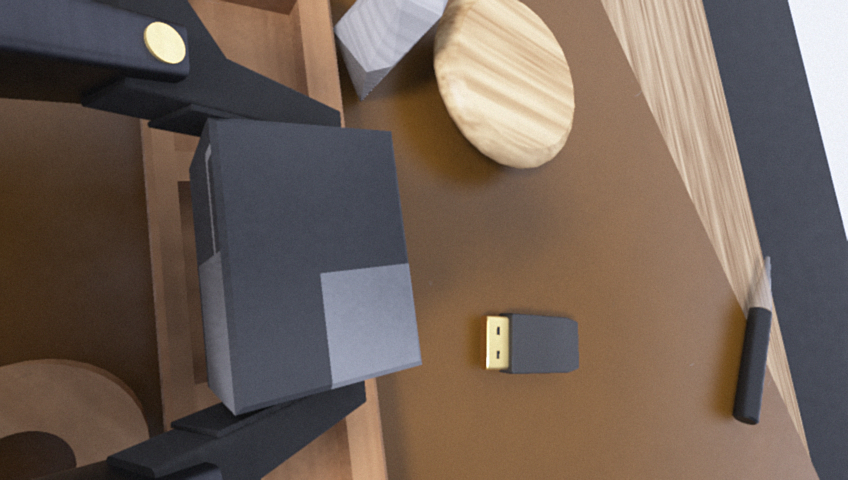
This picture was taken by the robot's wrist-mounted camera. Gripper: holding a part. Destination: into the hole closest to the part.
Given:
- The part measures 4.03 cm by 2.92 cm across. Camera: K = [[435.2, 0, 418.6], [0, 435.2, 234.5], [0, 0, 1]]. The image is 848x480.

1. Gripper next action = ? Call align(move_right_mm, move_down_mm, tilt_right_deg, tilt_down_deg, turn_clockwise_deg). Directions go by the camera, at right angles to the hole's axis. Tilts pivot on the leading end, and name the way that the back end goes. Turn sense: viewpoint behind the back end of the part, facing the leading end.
align(-0.3, 0.2, 0, 0, 0)
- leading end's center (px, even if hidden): (277, 267)
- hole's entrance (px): (263, 272)
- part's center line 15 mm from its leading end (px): (299, 260)
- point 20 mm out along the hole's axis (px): (289, 264)
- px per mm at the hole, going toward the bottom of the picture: 4.5
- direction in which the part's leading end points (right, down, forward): [-0.54, 0.15, 0.83]
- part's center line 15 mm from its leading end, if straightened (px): (299, 260)
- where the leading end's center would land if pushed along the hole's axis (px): (264, 271)
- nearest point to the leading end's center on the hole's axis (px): (275, 268)
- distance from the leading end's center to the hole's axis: 0 mm
